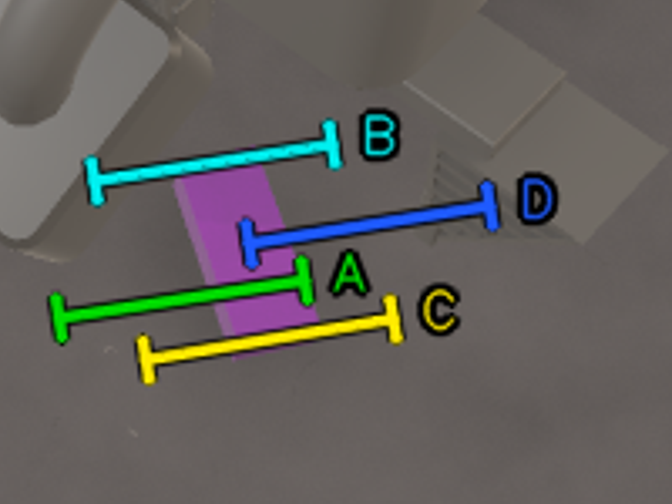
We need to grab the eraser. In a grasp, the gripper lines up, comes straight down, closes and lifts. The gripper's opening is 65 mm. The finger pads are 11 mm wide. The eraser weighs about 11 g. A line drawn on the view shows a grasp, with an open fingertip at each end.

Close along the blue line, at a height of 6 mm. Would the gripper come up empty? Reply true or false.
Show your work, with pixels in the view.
Open fingertips: [249, 243] and [489, 206]
Way in: a finger hits the eraser at [225, 216].
Answer: true
